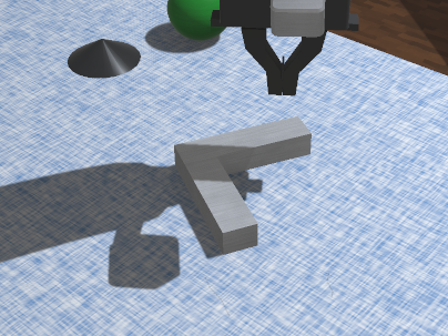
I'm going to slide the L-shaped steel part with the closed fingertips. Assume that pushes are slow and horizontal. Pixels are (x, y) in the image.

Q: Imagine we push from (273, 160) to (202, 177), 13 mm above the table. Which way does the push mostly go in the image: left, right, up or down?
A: left

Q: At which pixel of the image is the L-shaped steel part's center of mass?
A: (233, 172)

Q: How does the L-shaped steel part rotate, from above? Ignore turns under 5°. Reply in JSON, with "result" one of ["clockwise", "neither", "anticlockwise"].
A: {"result": "neither"}
